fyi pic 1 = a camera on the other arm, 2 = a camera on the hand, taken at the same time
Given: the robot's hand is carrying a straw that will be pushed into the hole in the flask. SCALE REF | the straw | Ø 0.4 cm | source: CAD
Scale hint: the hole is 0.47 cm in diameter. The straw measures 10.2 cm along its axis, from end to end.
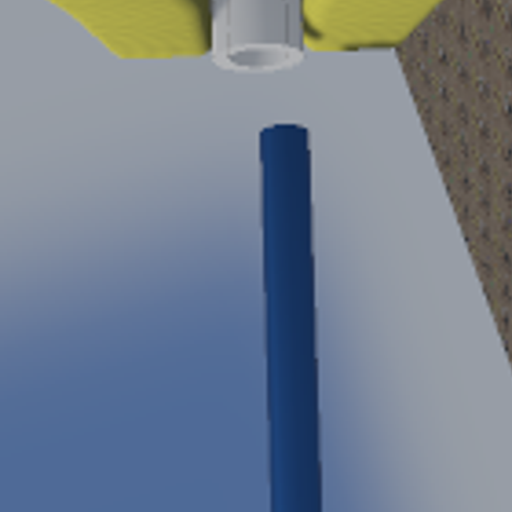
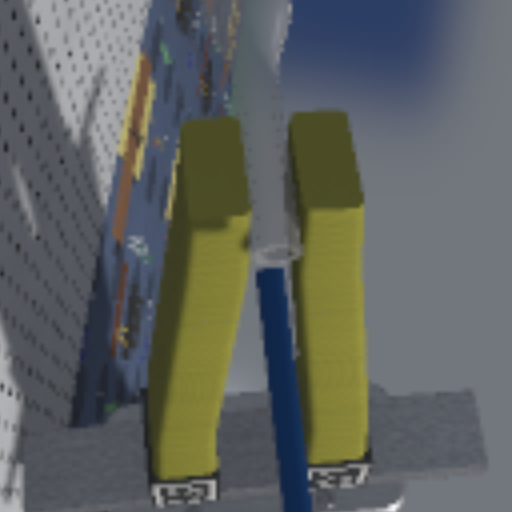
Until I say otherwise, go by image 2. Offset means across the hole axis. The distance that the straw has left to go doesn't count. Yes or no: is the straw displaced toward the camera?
Yes
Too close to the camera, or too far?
Too close.
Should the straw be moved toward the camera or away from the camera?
away from the camera
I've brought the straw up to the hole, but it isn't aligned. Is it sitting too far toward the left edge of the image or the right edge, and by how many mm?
The left edge, 1.3 mm
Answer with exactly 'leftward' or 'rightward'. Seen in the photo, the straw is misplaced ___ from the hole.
leftward
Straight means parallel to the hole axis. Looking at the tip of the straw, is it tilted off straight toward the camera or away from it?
Toward
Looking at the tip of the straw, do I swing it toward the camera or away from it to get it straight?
Away
